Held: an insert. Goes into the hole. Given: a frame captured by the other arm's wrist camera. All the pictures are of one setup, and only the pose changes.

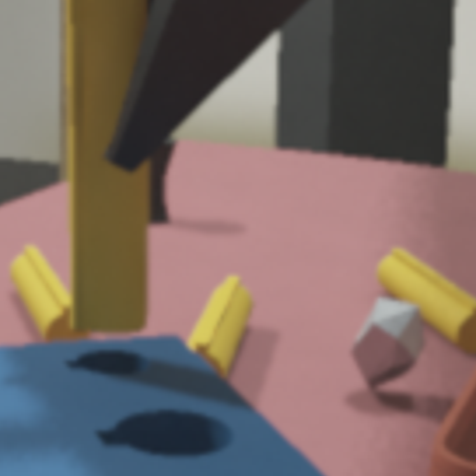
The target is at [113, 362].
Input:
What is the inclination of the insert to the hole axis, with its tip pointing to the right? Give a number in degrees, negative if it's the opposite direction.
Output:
1
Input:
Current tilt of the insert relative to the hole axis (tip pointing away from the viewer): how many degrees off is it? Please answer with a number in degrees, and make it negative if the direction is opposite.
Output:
-4
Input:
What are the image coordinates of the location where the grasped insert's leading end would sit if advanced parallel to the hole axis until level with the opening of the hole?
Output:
[113, 362]
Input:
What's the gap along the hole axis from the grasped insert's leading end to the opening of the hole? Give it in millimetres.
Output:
8.0 mm

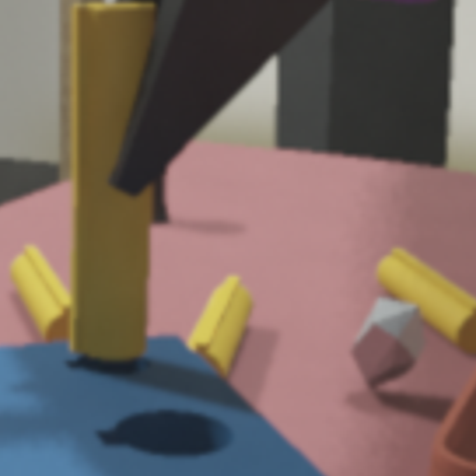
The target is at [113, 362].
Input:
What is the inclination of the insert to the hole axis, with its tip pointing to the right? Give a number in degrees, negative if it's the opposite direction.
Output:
0
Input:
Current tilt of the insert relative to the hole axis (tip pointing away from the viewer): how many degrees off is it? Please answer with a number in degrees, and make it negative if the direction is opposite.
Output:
0
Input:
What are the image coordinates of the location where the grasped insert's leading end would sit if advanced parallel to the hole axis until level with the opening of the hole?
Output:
[113, 362]
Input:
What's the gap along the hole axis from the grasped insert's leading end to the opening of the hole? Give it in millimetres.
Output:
2.9 mm

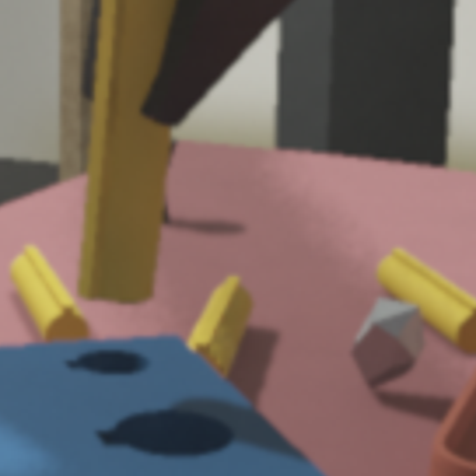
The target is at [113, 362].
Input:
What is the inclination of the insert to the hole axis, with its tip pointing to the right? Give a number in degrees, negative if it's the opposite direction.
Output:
-4
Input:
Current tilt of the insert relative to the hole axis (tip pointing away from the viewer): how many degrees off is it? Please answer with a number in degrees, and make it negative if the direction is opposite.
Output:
3
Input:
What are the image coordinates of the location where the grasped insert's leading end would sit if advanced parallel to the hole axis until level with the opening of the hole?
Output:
[115, 386]
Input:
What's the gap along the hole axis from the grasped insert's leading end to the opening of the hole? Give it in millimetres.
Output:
20.1 mm

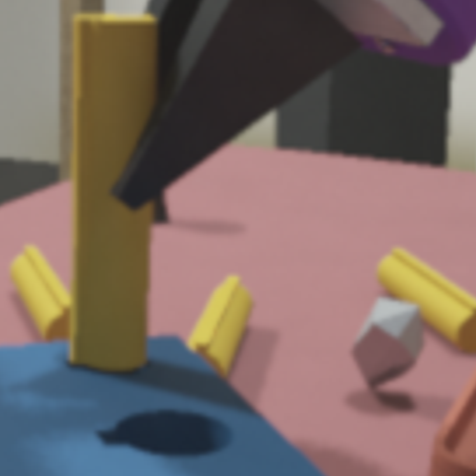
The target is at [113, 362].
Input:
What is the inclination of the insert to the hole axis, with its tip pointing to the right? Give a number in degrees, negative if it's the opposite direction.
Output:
0
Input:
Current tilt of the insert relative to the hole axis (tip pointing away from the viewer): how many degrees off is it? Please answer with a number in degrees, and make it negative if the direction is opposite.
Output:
0
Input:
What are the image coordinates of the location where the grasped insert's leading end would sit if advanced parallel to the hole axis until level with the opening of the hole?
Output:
[113, 362]
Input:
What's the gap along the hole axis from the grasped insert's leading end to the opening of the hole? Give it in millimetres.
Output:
0.6 mm

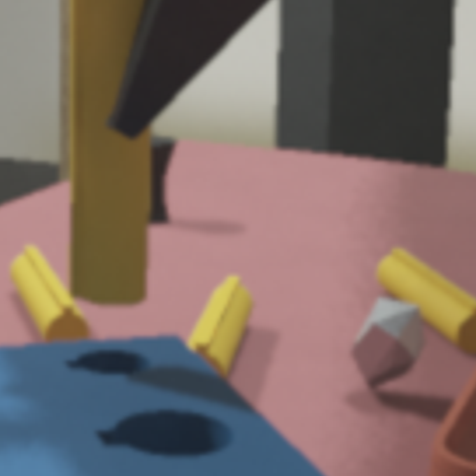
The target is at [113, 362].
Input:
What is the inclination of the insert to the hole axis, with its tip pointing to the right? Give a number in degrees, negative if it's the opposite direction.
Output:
0
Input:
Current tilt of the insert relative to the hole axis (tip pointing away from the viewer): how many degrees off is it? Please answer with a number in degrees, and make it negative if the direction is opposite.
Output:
0
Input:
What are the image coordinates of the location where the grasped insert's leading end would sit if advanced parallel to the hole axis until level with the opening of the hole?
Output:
[111, 362]
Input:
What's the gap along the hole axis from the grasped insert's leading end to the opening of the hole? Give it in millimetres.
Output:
14.5 mm

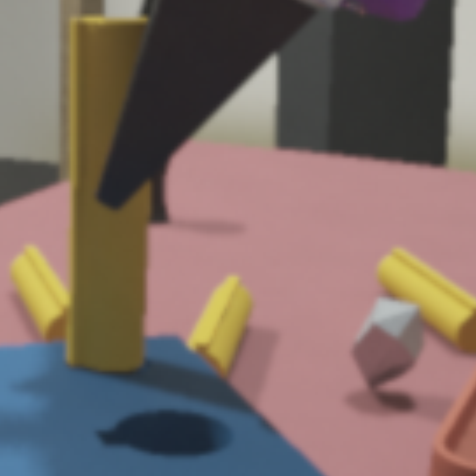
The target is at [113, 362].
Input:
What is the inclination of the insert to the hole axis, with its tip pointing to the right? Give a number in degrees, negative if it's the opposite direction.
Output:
0
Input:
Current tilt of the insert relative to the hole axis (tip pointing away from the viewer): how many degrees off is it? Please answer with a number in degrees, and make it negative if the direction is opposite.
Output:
0
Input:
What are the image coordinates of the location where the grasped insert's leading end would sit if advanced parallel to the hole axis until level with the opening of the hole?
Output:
[111, 362]
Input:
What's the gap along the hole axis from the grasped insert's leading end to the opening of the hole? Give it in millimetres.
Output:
0.2 mm

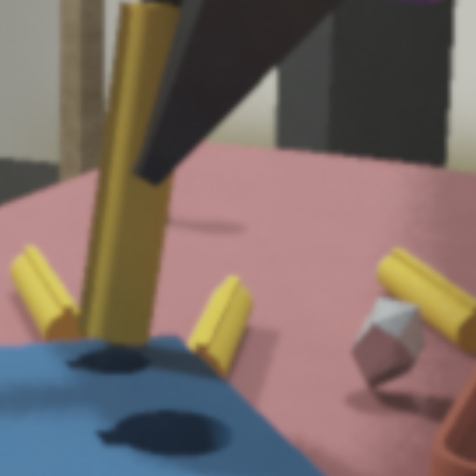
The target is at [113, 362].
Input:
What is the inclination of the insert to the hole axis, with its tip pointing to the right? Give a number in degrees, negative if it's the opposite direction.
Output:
-7
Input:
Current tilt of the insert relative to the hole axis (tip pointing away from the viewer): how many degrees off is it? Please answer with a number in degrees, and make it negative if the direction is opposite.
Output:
-6
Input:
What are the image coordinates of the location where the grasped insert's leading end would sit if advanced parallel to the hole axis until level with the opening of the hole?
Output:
[117, 349]
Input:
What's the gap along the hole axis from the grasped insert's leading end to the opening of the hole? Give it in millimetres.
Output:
2.8 mm

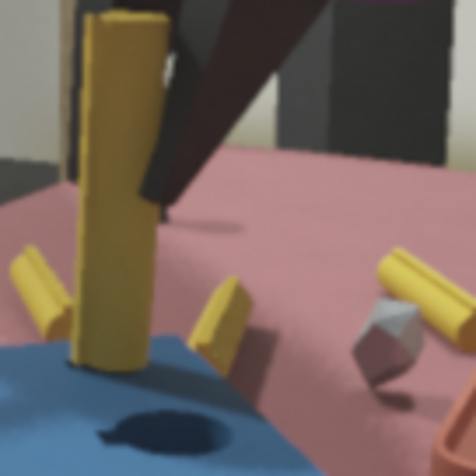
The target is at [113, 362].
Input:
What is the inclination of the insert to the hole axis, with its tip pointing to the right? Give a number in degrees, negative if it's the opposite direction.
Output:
-2
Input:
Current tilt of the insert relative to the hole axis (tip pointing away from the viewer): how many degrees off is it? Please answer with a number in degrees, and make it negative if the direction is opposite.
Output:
2
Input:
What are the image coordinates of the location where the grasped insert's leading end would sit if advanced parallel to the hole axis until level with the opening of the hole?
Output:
[115, 364]
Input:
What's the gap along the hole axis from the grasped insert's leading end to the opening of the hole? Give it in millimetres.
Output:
1.0 mm
